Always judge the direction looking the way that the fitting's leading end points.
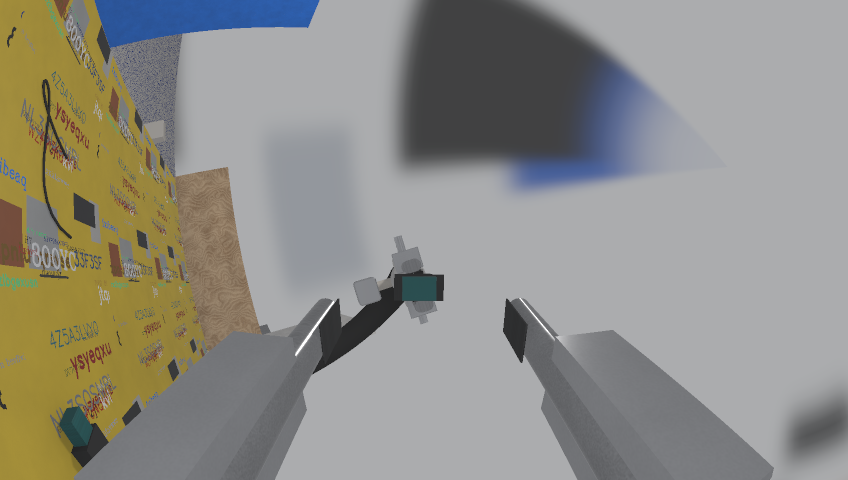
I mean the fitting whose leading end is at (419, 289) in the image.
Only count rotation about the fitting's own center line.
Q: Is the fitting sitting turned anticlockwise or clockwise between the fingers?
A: Anticlockwise

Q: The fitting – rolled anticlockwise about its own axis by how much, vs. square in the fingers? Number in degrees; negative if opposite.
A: 18
